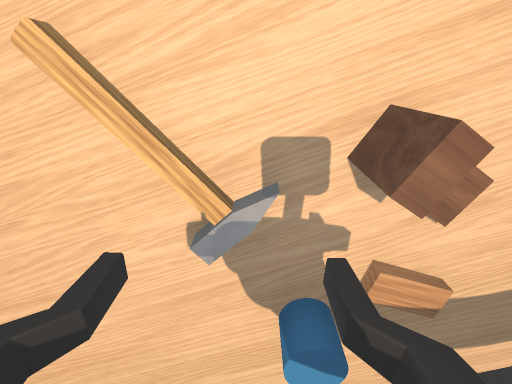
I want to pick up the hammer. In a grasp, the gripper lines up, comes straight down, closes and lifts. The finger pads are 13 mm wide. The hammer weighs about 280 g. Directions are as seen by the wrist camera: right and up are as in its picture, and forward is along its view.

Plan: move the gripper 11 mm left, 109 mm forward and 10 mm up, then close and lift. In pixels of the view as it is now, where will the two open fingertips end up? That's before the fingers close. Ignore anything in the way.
(178, 216) and (276, 219)

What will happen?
It's held firmly, and lifts cleanly.

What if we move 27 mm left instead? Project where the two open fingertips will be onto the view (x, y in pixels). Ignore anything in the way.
(58, 266) and (257, 271)

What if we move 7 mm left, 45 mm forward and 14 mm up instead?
(152, 219) and (292, 223)

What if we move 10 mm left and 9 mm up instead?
(100, 244) and (299, 249)

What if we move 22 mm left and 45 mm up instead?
(70, 152) and (269, 157)
